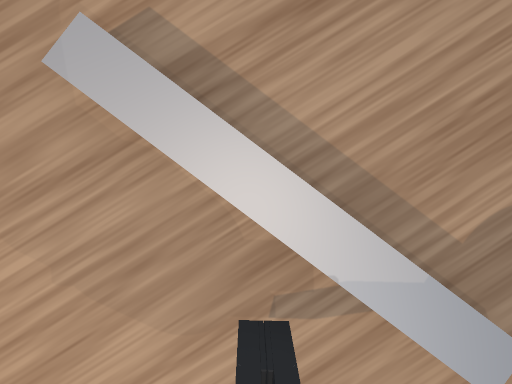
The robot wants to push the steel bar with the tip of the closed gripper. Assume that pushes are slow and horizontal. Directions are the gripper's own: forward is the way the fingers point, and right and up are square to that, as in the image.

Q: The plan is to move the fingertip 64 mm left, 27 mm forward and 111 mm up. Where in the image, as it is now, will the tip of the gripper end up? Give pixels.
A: [139, 90]

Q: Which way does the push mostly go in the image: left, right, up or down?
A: up

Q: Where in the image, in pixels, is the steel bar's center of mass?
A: [285, 206]

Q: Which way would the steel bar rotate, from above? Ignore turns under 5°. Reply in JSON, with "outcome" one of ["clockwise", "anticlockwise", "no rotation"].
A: {"outcome": "clockwise"}

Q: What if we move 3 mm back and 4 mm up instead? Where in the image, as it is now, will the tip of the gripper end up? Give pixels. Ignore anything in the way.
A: [263, 325]

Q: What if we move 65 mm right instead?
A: [396, 332]
